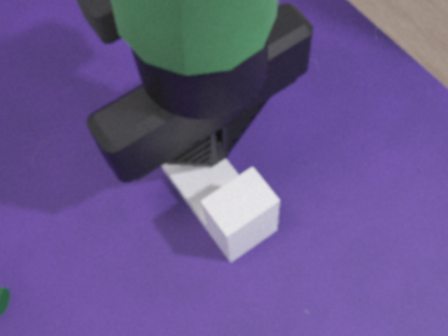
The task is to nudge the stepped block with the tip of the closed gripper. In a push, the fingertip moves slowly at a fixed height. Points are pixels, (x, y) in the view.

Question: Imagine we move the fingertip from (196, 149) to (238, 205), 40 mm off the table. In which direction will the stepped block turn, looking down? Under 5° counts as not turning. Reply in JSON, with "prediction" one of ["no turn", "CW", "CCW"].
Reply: {"prediction": "no turn"}

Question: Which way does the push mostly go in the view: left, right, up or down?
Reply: down
